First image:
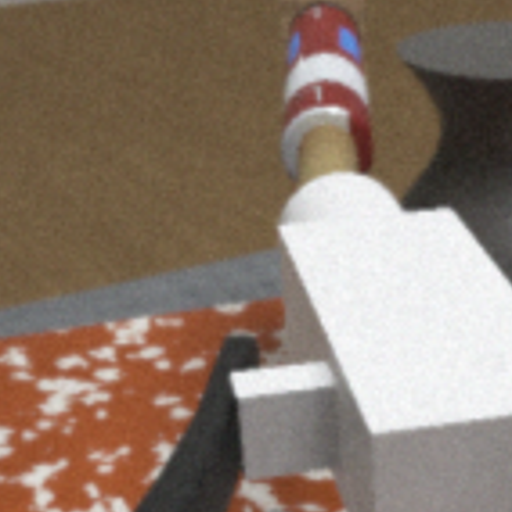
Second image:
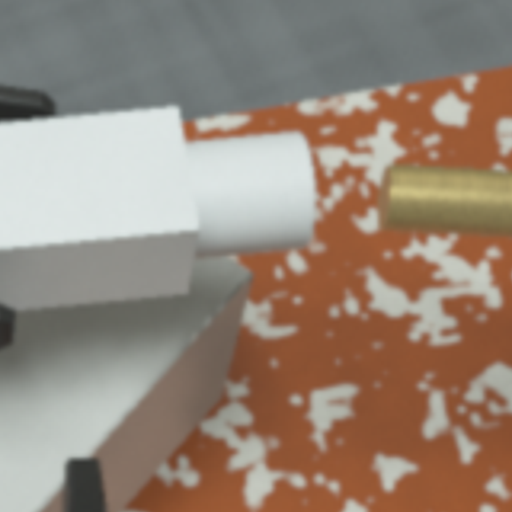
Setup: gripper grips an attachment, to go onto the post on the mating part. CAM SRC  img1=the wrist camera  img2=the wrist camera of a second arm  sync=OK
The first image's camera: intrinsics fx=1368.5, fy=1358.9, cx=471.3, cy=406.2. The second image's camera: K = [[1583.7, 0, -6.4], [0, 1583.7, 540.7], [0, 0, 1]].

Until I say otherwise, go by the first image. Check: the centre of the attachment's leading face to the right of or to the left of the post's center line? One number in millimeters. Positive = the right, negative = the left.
1.3

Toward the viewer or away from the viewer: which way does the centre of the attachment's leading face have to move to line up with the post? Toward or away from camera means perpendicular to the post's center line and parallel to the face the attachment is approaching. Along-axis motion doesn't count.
away

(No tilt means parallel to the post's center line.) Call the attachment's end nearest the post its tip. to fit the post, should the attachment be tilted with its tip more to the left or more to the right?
right

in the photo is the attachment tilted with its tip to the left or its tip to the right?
left
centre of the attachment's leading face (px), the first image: (340, 233)
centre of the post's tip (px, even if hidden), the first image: (329, 219)
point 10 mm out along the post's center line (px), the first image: (330, 247)
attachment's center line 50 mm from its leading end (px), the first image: (444, 420)
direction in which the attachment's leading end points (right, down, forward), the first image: [-0.27, -0.46, 0.85]
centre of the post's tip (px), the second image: (384, 197)
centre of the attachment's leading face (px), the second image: (301, 190)
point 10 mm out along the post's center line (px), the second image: (311, 193)
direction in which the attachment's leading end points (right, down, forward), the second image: [0.99, -0.10, 0.02]
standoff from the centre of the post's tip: 11.7 mm
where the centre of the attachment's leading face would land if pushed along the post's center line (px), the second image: (388, 195)
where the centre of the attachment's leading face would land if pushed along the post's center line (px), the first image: (338, 202)
